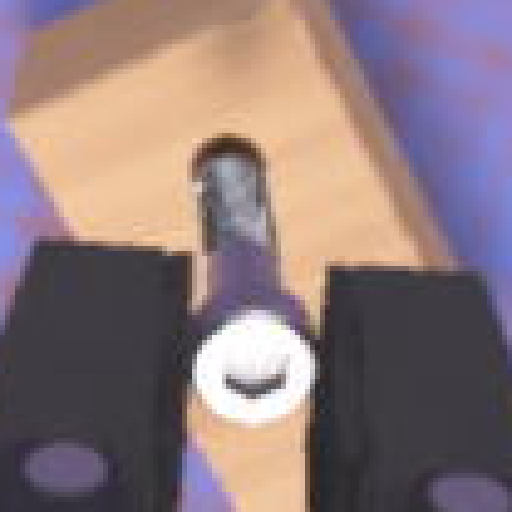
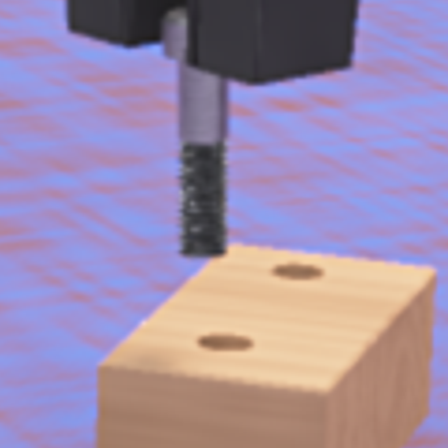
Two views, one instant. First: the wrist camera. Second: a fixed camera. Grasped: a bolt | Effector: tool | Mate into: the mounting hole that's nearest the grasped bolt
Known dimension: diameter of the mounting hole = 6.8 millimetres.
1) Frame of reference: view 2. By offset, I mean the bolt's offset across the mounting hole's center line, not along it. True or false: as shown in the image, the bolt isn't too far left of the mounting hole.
False
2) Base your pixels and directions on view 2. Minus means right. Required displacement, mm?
-3.0 mm
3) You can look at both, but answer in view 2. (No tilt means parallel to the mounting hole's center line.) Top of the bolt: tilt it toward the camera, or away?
Toward
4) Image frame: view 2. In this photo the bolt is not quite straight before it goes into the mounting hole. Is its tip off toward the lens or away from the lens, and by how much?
Toward the lens, 3°
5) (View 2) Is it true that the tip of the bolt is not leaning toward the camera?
No
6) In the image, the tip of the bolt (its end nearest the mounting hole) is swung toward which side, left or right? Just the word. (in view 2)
right
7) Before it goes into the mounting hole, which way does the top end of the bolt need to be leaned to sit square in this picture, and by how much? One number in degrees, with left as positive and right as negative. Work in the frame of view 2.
-2°
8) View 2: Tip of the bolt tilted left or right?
Right
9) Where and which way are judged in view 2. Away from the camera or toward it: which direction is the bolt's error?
Toward the camera.
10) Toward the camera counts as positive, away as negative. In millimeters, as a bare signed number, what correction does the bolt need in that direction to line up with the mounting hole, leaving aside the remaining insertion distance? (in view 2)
-2.7
